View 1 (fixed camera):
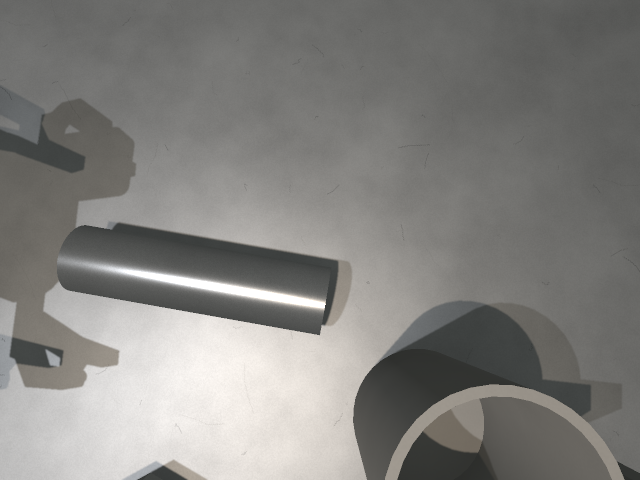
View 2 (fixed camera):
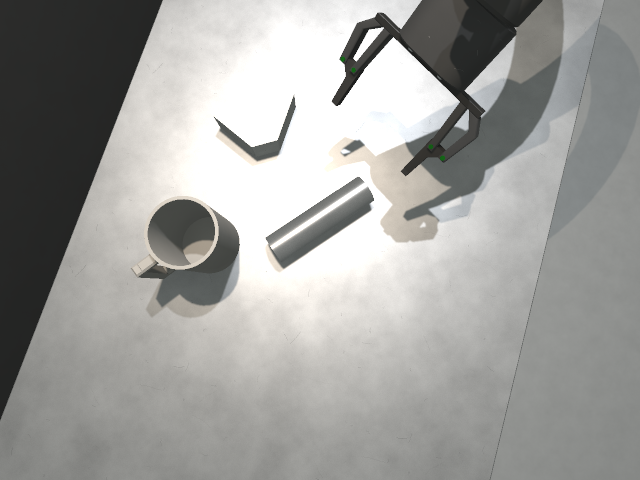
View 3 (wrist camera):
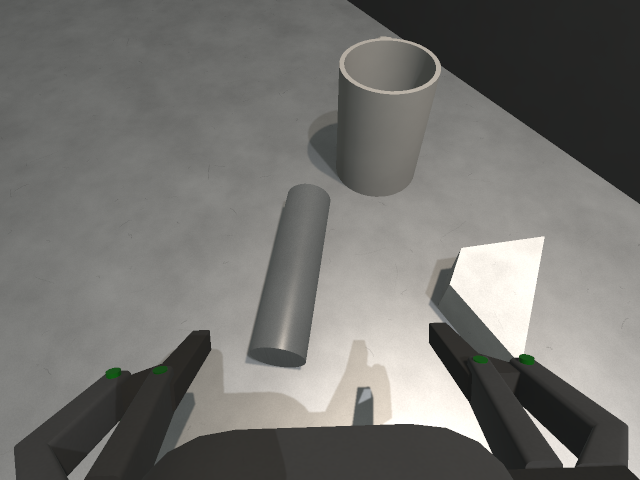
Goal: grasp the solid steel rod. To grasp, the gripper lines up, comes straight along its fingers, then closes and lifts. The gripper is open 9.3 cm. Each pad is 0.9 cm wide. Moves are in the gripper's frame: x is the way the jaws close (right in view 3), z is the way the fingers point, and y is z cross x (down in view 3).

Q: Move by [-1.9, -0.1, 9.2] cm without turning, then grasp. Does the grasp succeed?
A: No.

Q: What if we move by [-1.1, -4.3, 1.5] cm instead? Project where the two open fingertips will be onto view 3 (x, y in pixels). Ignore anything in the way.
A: [188, 236] and [397, 229]

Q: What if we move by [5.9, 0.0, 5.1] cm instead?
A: [340, 297] and [507, 292]

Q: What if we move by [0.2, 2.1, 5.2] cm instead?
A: [241, 335] and [404, 329]

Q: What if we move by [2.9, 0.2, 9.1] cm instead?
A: [291, 282] and [432, 278]

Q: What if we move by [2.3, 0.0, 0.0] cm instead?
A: [264, 338] and [482, 331]

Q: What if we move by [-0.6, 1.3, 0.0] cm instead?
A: [198, 368] and [413, 361]

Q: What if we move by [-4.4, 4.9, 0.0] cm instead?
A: [120, 447] and [329, 440]
